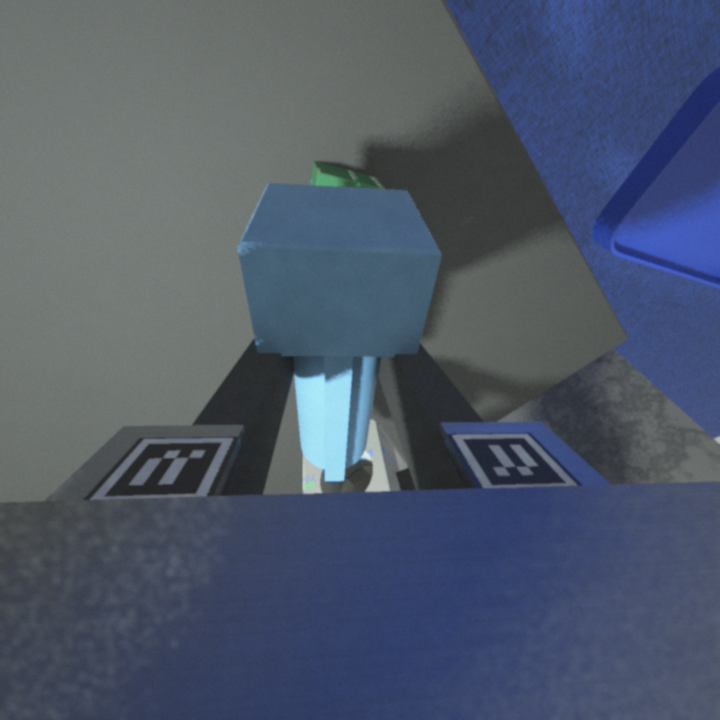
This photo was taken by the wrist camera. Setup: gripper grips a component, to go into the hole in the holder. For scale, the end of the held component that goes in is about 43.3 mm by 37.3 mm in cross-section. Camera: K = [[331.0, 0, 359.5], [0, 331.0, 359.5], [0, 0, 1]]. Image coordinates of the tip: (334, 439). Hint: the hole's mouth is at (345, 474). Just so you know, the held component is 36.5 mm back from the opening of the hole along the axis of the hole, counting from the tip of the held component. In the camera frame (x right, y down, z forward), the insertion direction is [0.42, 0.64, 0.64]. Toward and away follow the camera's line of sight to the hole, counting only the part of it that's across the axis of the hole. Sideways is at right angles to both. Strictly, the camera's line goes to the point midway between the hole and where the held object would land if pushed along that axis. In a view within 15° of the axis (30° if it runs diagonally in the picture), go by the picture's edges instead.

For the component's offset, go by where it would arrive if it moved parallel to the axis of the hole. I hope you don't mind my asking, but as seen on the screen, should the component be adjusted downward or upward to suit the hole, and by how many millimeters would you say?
Downward, 9.3 mm
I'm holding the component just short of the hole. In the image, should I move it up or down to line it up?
down
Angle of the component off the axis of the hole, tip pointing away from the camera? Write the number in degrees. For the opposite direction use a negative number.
18
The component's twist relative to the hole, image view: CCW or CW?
CW
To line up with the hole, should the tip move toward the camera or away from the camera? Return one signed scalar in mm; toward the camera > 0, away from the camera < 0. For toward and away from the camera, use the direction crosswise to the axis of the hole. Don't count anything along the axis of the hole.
-5.3
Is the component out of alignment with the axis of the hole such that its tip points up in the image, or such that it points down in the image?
Down
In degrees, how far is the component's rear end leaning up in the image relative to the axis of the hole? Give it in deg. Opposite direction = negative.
23
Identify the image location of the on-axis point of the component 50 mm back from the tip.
(335, 378)
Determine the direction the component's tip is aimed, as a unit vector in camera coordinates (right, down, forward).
[-0.07, 0.73, 0.68]
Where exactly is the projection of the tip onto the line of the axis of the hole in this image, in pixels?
(317, 447)
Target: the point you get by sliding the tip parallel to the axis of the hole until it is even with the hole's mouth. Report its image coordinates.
(360, 467)
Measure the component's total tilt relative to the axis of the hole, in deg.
29°
